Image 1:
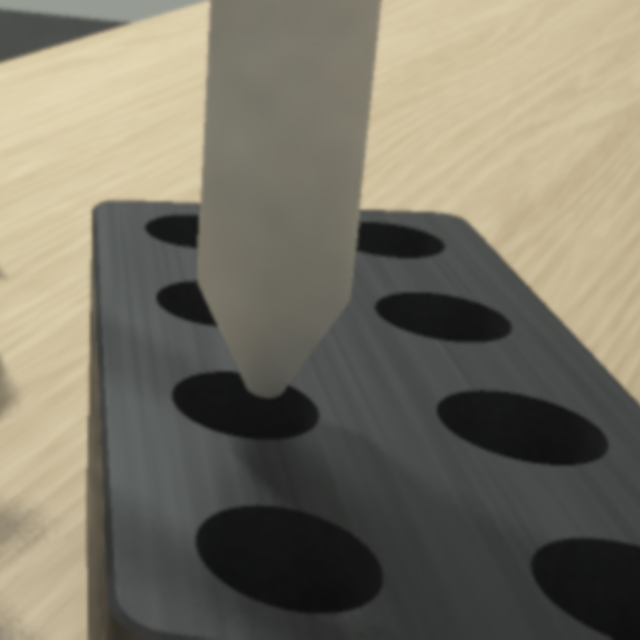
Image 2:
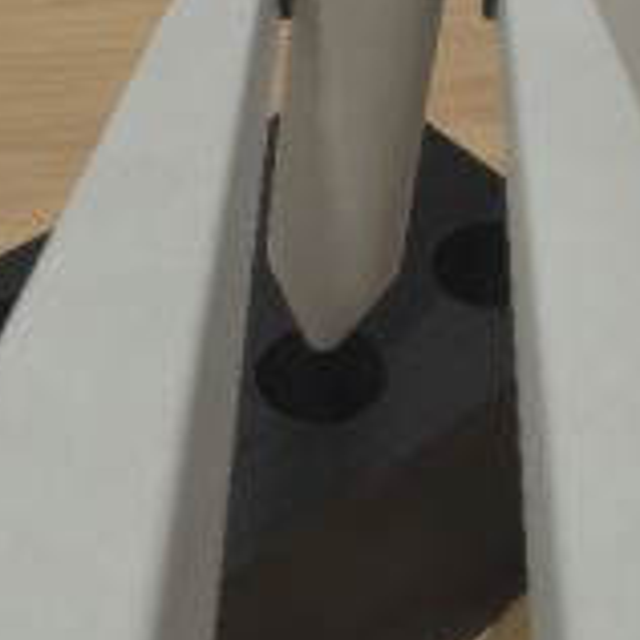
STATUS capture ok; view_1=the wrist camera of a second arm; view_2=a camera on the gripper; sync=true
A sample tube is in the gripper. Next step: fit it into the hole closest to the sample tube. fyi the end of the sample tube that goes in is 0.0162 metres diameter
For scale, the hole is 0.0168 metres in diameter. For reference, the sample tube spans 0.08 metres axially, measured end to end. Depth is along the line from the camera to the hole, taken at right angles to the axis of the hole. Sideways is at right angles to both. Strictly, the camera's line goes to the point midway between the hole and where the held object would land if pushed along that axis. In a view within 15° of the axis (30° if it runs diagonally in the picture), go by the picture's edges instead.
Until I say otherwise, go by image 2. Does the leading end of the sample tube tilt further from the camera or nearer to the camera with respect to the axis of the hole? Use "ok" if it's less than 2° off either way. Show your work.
If it were straight, the sample tube would be seen about 41° from end-on
It's seen about 46° from end-on
Its upper end leans 46 - 41 = 5° further from the camera, so its leading end points nearer to the camera
=> nearer
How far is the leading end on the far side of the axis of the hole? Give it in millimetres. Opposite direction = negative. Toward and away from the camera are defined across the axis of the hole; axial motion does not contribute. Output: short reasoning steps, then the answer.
Image 2: leading end at (322, 339), hole at (321, 373)
Image 1: leading end at (264, 386), hole at (243, 403)
Let g be the gap along the axis, d the offset away from image 2's camera, and s the offset to the right in image 2
s ≈ 0.5 mm
In image 2 it looks 4.3 mm out along the axis: 0.64 g + 0.77 d = 4.3
In image 1 it looks 2.3 mm out along the axis: 0.88 g - 0.21 d - 0.42 s = 2.3
Solving: g = 3.5 mm, d = 2.7 mm
=> 2.7
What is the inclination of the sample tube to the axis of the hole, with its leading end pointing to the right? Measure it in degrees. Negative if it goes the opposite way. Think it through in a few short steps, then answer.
Leading end at (322, 339)
50 mm back along its center line: (367, 8)
If it were straight, that would be at (303, 29)
The difference has a component of 65.8 px to the right
At about 9.39 px/mm, that's 65.8 / 9.39 = 7.0 mm
Its upper end leans asin(7.0 / 50) = 8° that way, so its leading end points to the left
=> -8
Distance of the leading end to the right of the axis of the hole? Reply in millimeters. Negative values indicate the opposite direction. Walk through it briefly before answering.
Leading end at (322, 339), hole at (321, 373)
Gap along the axis ≈ 3.5 mm
Pushed straight in, it lands at (324, 357)
Its miss has a component of 3.9 px to the right
Scale that way ≈ 7.86 px/mm
Offset = 3.9 / 7.86 = 0.5 mm
=> 0.5
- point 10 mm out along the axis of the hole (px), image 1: (248, 328)
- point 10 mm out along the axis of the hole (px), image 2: (317, 322)
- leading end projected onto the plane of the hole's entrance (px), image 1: (262, 413)
